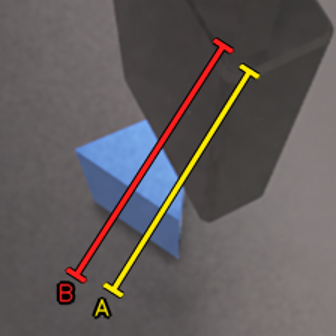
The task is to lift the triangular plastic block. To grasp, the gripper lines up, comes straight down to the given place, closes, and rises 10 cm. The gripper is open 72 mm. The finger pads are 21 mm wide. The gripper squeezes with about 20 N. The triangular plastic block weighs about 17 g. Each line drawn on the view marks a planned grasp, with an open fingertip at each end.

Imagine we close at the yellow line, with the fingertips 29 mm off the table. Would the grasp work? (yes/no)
yes
